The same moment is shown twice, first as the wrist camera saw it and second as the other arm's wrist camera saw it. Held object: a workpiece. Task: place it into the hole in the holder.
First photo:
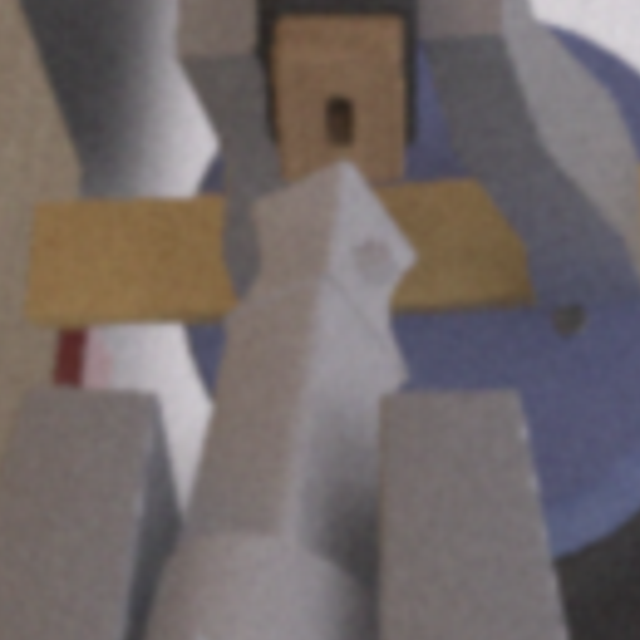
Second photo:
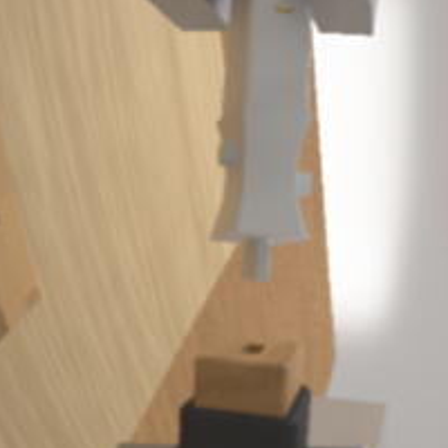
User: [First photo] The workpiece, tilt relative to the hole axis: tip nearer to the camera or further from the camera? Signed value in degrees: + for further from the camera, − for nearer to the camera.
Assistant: +9

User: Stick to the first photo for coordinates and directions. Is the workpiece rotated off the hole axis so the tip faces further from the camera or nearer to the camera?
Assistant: further

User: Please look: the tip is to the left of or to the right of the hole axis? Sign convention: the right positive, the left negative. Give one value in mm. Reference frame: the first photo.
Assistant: +0.1

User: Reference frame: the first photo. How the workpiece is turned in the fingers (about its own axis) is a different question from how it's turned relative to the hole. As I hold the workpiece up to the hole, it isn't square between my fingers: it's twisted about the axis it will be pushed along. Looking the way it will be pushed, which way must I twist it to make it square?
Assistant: Clockwise

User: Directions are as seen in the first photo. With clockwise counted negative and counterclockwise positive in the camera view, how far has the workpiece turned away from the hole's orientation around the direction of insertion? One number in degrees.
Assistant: +30°

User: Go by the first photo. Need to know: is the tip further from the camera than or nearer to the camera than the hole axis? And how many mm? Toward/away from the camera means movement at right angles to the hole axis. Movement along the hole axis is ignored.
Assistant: further, 1.4 mm

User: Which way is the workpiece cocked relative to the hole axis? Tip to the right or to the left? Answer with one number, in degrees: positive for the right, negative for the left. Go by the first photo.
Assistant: +4

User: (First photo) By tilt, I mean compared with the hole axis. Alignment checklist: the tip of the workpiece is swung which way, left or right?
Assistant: right
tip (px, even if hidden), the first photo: (338, 201)
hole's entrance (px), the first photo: (339, 122)
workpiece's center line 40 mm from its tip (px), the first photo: (279, 575)
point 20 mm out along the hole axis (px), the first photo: (333, 292)
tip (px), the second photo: (254, 280)
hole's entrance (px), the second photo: (252, 348)
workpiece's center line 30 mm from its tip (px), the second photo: (267, 35)
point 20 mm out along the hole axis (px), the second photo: (264, 177)
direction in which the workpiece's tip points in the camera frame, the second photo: [-0.03, 0.98, -0.18]
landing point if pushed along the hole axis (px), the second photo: (250, 351)
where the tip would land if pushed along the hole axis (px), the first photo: (340, 136)

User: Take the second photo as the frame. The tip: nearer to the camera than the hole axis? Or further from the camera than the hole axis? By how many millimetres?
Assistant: nearer, 1.4 mm

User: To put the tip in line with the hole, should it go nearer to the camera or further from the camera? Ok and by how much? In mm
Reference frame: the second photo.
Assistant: further, 1.4 mm
